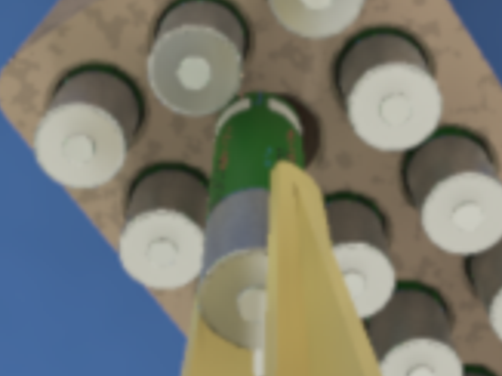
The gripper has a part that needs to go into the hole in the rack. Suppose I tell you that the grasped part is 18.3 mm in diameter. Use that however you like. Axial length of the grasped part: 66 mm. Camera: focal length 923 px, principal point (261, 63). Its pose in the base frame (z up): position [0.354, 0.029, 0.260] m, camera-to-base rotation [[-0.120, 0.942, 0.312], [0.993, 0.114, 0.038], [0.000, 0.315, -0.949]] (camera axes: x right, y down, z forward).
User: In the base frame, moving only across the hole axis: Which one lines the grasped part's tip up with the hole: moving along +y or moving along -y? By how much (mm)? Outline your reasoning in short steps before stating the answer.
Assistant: Move right ≈ 3.6 mm, along [-0.13, 0.99, 0.00]
Move farther from the camera ≈ 3.2 mm, along [0.99, 0.13, 0.00]
y: 3.6 × 0.99 + 3.2 × 0.13 = 4.0 mm
Answer: 4.0 mm +y
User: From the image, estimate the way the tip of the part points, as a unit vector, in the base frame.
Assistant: [-0.02, 0.00, -1.00]
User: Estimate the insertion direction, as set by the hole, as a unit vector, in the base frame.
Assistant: [0.00, 0.00, -1.00]
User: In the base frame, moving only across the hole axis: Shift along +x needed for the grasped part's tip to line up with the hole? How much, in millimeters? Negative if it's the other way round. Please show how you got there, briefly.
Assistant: Move right ≈ 3.6 mm, along [-0.13, 0.99, 0.00]
Move farther from the camera ≈ 3.2 mm, along [0.99, 0.13, 0.00]
x: 3.6 × -0.13 + 3.2 × 0.99 = 2.7 mm
Answer: 2.7
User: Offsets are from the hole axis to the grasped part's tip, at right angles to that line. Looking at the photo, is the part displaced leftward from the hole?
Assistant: Yes
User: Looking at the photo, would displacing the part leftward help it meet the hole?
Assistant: No
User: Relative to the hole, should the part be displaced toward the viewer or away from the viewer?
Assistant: Away from the viewer
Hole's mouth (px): (274, 141)
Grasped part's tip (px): (258, 129)
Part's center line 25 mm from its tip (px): (258, 181)
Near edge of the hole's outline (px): (274, 97)
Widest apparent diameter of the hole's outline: 93 px
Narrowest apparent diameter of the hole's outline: 85 px
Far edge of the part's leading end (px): (258, 166)
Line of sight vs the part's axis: 24°
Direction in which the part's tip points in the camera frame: [0.00, -0.34, 0.94]
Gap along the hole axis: 0.8 mm
